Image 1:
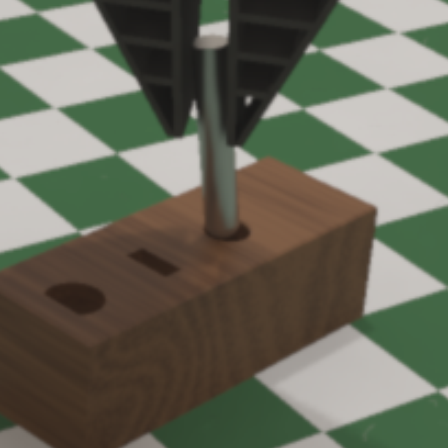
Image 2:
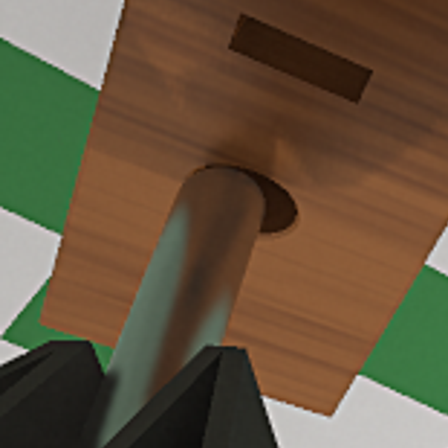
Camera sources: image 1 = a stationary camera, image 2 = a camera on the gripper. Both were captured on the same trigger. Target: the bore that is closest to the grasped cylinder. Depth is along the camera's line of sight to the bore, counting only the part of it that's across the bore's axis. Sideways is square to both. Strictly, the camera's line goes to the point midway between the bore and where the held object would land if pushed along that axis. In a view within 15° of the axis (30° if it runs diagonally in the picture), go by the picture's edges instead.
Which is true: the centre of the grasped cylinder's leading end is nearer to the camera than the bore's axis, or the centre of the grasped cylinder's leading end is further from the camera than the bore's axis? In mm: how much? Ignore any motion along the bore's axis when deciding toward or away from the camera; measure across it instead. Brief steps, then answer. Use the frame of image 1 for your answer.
Image 1: tip at (222, 235), bore at (227, 229)
Image 2: tip at (230, 179), bore at (241, 203)
Let g be the gap along the axis, d the offset away from image 1's camera, and s the offset to the right in image 1
s ≈ -0.7 mm
In image 1 it looks -1.5 mm out along the axis: 0.88 g + 0.48 d = -1.5
In image 2 it looks -1.9 mm across the axis (right is positive): 0.68 d - 0.74 s = -1.9
Solving: g = 0.2 mm, d = -3.6 mm
So: nearer, 3.6 mm

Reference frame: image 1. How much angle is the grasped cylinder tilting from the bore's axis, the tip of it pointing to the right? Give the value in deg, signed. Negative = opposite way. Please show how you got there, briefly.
Tip at (222, 235)
30 mm back along its center line: (214, 108)
If it were straight, that would be at (234, 109)
The difference has a component of 20.4 px to the left
At about 4.81 px/mm, that's 20.4 / 4.81 = 4.2 mm
Its back end leans asin(4.2 / 30) = 8° that way, so its tip points to the right
So: +8

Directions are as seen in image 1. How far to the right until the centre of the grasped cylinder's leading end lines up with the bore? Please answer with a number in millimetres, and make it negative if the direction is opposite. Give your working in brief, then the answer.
Tip at (222, 235), bore at (227, 229)
Gap along the axis ≈ 0.3 mm
Pushed straight in, it lands at (222, 236)
Its miss has a component of 3.4 px to the left
Scale that way ≈ 4.63 px/mm
Offset = 3.4 / 4.63 = 0.7 mm
So: +0.7
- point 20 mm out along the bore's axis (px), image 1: (234, 146)
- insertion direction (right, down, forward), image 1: [-0.06, 0.90, 0.44]
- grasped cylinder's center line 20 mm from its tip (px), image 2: (172, 339)
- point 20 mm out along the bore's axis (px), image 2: (155, 365)
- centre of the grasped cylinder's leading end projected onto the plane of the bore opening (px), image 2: (231, 177)

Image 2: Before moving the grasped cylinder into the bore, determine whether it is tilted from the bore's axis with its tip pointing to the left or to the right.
left
